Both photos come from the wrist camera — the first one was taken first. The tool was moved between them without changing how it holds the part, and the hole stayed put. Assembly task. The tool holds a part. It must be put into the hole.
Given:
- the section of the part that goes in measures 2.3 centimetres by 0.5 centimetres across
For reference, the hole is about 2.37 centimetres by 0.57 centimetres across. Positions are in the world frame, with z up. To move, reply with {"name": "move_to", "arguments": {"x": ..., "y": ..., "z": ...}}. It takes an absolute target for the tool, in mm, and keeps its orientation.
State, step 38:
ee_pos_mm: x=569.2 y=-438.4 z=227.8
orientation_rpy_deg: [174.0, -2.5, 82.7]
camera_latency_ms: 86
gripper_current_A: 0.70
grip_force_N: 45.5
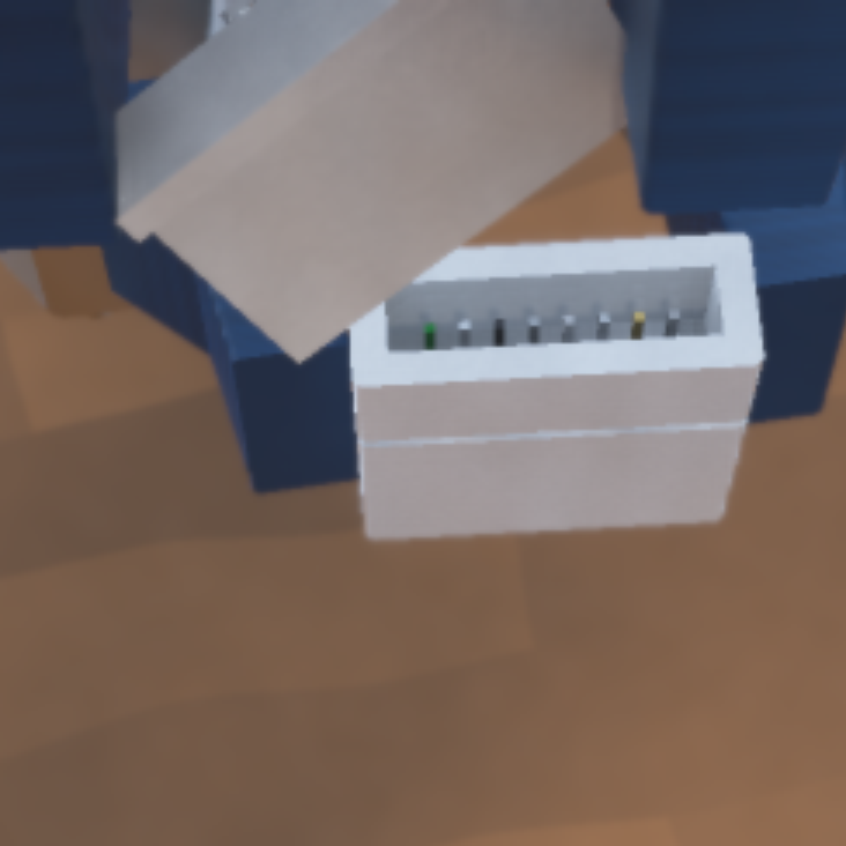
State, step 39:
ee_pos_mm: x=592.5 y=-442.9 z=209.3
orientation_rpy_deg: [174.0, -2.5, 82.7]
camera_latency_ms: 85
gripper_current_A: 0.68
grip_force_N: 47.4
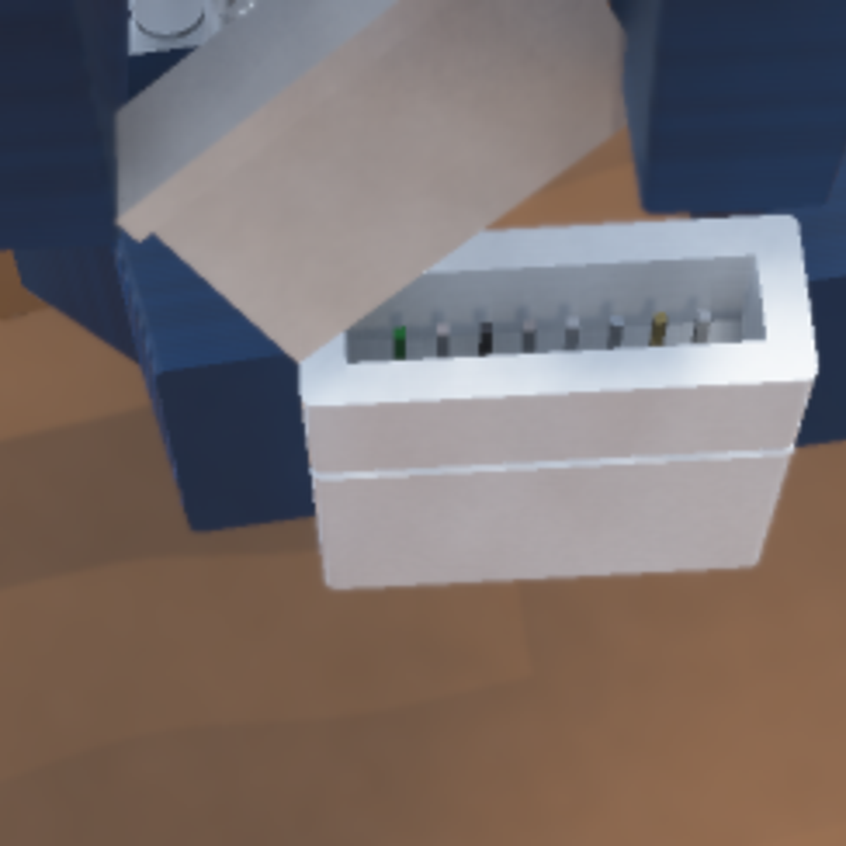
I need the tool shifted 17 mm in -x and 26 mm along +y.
{"name": "move_to", "arguments": {"x": 575.5, "y": -416.9, "z": 209.3}}

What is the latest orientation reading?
[174.0, -2.5, 82.7]
